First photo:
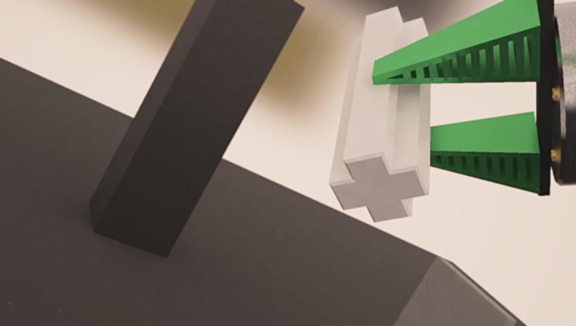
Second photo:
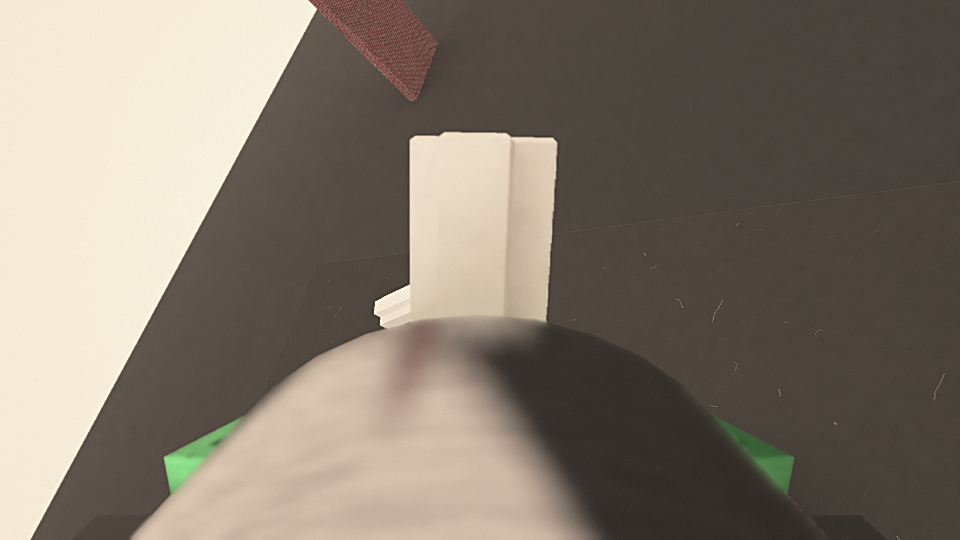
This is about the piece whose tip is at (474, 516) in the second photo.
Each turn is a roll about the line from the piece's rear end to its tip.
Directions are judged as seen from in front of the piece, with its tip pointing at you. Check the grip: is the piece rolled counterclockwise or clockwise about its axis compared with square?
Counterclockwise

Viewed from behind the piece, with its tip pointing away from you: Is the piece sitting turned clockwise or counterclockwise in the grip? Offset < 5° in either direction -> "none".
Clockwise

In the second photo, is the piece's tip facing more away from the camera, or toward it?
Away

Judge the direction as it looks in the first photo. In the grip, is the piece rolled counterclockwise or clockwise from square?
Counterclockwise
